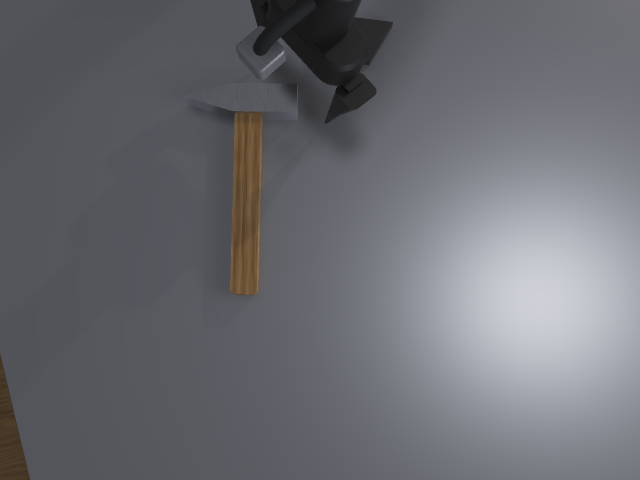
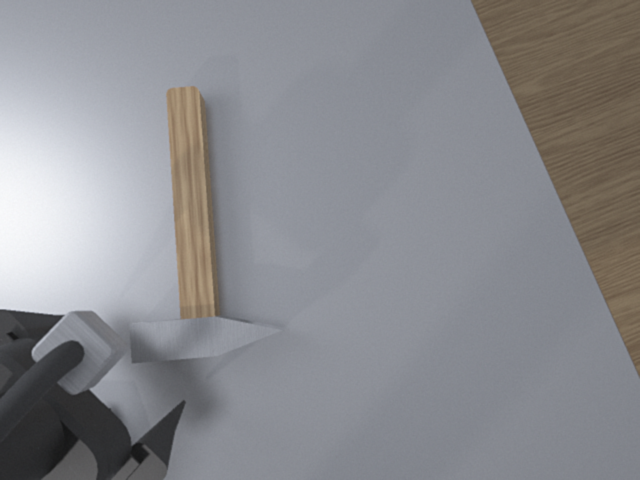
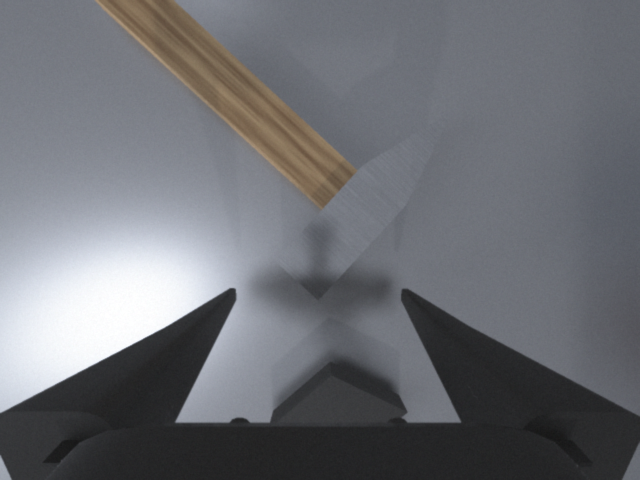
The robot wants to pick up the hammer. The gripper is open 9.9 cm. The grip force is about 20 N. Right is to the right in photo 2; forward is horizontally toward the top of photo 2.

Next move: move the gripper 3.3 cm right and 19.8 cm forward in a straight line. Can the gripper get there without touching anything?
No
